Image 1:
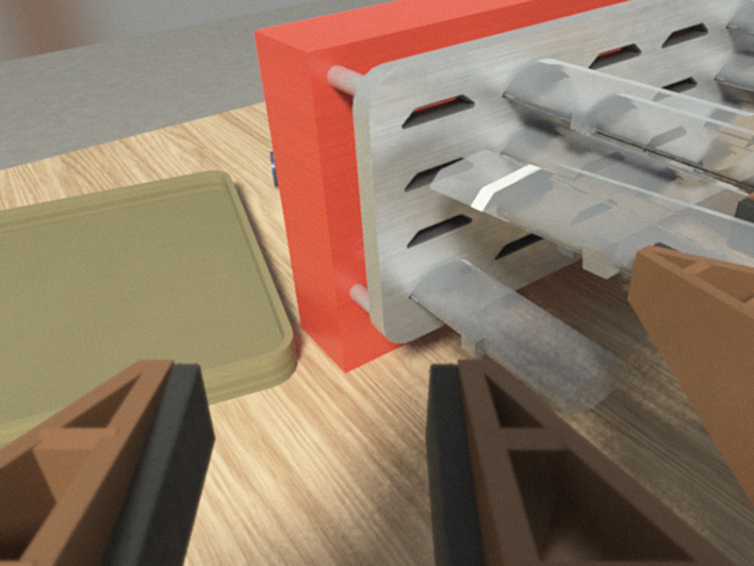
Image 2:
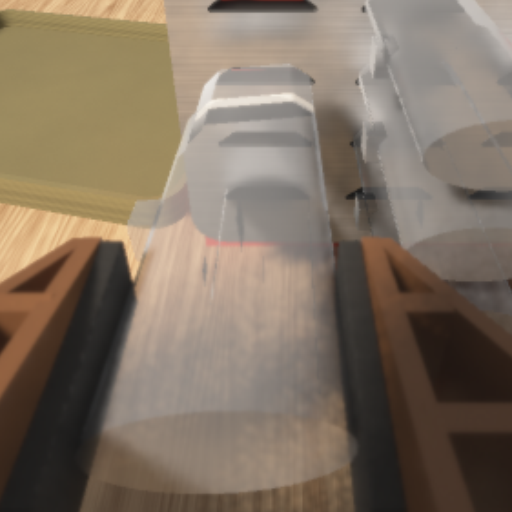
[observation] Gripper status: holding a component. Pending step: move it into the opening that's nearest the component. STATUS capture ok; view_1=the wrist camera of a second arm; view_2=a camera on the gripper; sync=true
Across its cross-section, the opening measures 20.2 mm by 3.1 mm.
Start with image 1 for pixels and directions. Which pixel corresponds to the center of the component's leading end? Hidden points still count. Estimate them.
(462, 165)
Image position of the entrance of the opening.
(439, 172)
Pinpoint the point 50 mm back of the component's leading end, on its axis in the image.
(654, 236)
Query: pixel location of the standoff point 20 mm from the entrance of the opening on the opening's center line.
(496, 201)
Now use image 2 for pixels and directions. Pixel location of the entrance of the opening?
(264, 76)
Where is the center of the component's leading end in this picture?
(256, 73)
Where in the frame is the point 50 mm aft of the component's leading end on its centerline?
(238, 236)
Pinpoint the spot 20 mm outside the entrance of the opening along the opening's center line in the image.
(261, 125)
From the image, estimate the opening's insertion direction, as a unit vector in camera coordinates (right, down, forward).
[0.00, -0.59, 0.81]
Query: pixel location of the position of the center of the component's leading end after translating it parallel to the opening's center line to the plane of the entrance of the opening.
(258, 52)
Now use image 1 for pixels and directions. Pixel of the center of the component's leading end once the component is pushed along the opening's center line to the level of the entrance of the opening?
(436, 153)
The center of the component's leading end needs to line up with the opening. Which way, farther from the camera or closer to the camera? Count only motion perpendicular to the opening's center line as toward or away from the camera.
Farther
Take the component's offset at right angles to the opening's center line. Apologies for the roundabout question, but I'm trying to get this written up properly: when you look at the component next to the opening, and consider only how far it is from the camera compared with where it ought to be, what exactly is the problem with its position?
It's too close to the camera
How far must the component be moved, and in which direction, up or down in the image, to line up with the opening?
3.6 mm down
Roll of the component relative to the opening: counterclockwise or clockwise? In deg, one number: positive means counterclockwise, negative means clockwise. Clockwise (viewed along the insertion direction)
+5
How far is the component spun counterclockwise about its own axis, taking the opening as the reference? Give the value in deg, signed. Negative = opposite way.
+5
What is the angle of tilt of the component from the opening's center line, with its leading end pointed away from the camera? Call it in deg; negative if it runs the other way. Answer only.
+3
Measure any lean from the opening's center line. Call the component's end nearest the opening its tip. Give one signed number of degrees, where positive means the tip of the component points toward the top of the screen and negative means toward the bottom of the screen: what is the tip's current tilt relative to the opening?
-4
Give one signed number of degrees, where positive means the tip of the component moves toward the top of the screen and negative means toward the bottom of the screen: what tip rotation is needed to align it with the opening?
4
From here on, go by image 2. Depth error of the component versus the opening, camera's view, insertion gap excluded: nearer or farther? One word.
nearer
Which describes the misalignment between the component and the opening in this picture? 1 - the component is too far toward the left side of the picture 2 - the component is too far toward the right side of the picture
1
